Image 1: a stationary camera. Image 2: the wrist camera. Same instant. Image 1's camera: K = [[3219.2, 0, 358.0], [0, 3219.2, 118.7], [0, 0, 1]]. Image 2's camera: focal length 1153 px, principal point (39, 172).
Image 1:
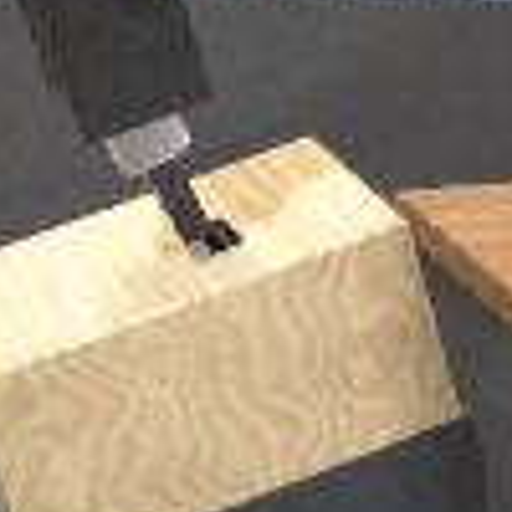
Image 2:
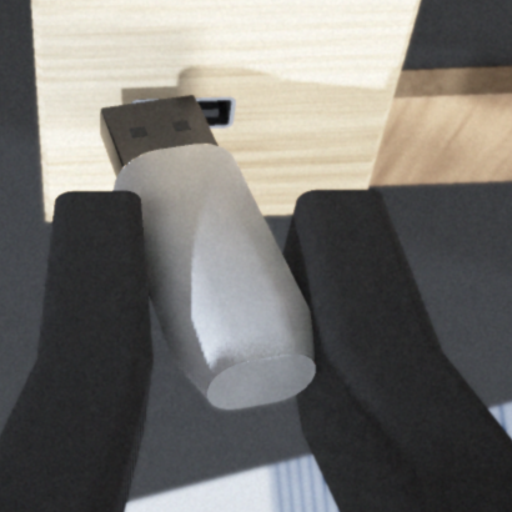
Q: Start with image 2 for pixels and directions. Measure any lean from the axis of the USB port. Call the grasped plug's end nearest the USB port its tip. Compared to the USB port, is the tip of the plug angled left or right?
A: Left.
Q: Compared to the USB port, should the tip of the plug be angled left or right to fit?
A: Right.
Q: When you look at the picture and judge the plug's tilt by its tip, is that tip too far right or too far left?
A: The tip is too far left.
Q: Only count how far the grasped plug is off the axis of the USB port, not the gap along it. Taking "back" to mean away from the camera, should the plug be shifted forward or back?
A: back
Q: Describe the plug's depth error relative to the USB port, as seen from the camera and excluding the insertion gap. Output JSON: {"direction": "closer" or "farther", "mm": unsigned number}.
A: {"direction": "closer", "mm": 4.5}
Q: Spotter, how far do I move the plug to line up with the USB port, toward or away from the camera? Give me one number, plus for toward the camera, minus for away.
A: -4.5 mm
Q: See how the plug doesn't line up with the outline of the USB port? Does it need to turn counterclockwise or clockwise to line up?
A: counterclockwise
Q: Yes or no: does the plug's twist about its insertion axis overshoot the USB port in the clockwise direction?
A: Yes
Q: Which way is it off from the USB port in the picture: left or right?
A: Left
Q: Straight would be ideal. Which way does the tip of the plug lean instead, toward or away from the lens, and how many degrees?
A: Away from the lens, 6°
